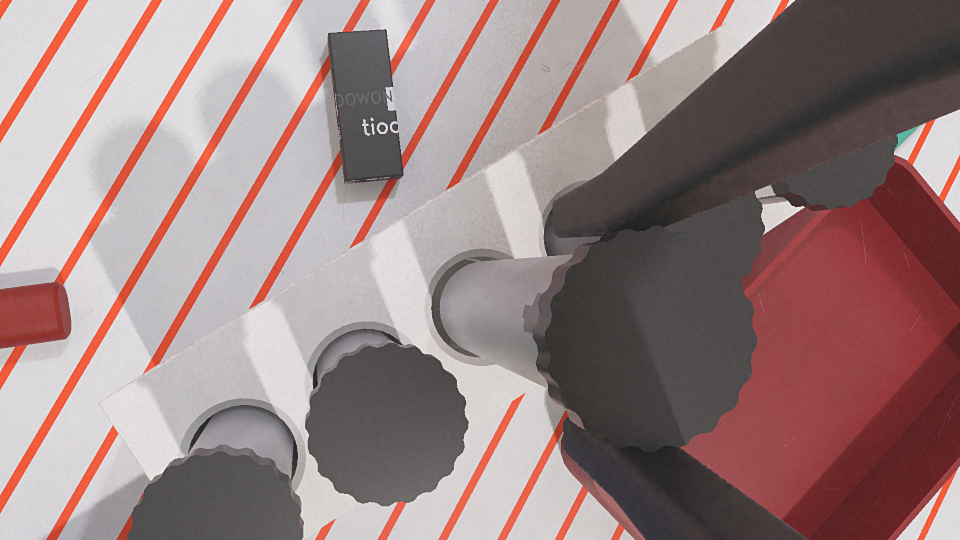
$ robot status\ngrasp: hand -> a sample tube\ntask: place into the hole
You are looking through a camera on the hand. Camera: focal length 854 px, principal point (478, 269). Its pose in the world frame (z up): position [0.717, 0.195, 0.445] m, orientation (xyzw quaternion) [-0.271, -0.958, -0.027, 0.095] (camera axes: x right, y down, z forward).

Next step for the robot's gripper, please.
It's lined up and straight, so slide it straight in.
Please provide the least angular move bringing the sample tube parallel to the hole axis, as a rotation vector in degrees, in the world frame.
[0, 0, 0]
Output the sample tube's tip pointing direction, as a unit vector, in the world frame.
[0.00, 0.01, -1.00]
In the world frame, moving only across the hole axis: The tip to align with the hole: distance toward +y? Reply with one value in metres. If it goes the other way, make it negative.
0.000
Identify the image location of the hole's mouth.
(482, 307)
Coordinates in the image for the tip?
(484, 307)
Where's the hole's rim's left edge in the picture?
(432, 307)
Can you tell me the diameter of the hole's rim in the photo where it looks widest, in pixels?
102 px
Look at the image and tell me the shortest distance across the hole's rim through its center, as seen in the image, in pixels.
99 px
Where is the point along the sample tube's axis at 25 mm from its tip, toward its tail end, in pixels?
(506, 311)
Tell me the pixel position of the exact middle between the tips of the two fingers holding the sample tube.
(586, 326)
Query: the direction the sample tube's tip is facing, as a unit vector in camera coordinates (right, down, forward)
[-0.20, 0.01, 0.98]
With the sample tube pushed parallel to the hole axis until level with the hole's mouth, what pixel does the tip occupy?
(483, 307)
